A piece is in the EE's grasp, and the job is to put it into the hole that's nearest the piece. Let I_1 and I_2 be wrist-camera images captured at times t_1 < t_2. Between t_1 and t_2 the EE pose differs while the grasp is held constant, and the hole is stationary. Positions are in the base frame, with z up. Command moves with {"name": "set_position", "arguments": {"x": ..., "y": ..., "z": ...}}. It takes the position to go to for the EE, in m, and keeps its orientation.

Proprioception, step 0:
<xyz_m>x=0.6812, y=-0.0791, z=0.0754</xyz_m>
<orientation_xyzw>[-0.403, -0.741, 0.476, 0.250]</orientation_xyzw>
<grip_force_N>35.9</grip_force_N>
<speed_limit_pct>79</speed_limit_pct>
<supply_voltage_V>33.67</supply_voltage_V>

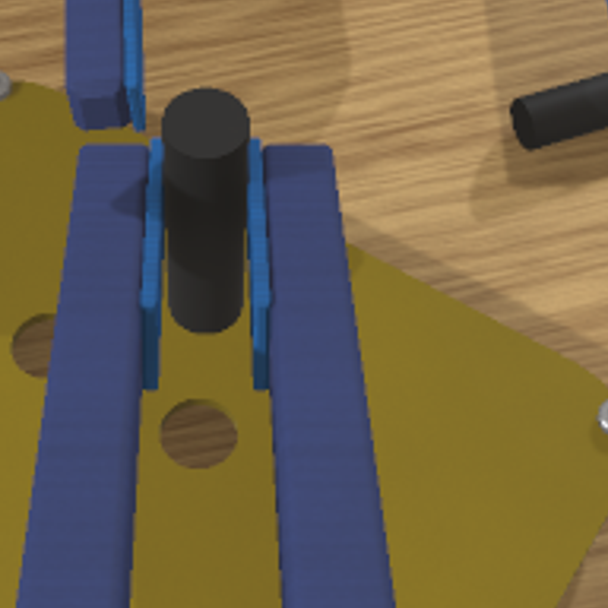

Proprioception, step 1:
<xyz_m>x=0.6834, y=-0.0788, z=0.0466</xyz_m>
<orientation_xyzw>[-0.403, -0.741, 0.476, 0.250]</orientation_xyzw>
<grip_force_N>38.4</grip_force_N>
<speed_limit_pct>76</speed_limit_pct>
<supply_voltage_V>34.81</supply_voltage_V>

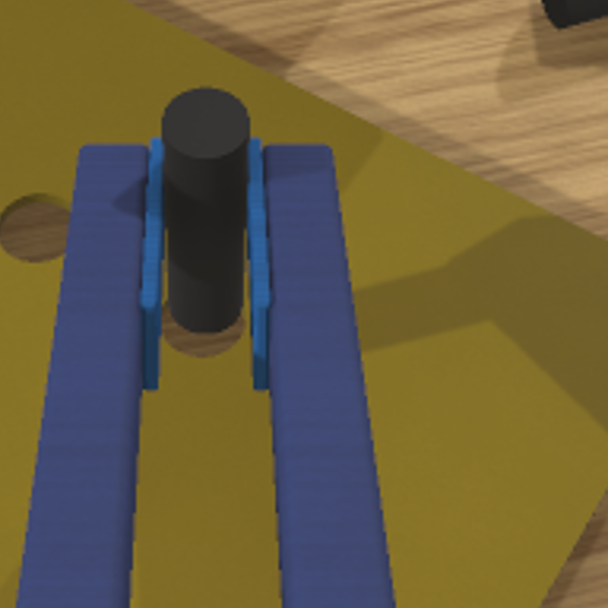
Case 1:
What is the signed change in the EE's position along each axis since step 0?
x=0.0022, y=0.0003, z=-0.0288
